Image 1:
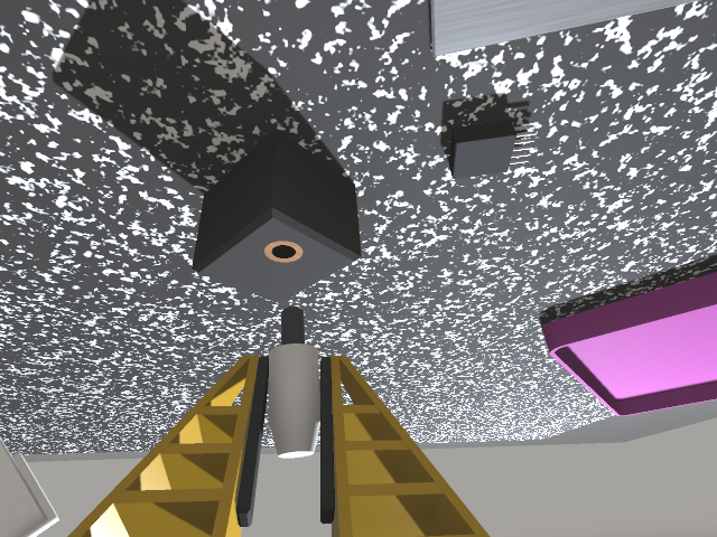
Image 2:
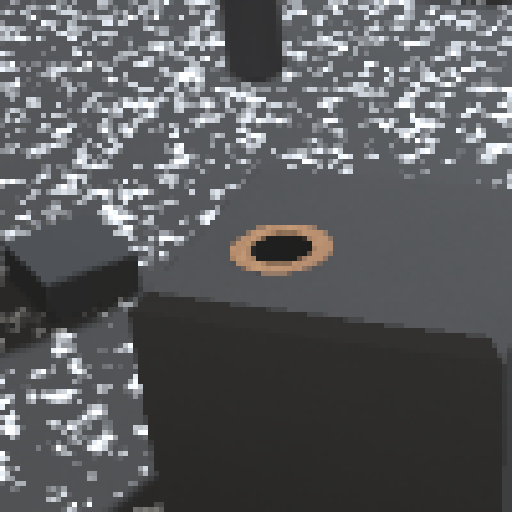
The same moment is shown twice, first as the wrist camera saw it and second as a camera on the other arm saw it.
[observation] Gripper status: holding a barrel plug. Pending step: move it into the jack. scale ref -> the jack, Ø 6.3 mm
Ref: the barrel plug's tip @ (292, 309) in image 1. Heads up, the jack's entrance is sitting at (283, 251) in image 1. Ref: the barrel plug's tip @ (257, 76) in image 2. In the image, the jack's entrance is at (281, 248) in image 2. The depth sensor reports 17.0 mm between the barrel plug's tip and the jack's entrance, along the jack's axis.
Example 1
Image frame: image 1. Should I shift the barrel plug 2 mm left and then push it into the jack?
No. Swing the barrel plug's tail end 2 deg left, pivoting on its tip. Then make that move, and push it straight in.
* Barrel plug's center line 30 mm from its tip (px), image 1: (295, 441)
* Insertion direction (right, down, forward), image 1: [-0.07, -0.84, 0.53]
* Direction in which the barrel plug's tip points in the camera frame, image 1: [-0.10, -0.84, 0.53]
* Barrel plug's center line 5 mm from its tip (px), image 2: (252, 24)
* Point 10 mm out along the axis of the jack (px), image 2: (272, 154)
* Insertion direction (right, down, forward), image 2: [0.06, 0.91, 0.41]
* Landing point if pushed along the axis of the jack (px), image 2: (272, 237)
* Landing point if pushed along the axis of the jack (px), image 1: (293, 251)
